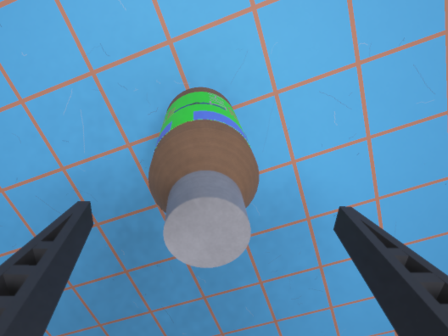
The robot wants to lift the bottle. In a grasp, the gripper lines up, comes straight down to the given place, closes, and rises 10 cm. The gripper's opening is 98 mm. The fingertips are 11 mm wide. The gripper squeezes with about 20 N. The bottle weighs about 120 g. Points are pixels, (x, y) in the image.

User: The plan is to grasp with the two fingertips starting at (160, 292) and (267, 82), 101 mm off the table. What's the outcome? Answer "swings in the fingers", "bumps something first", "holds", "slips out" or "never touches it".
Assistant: holds
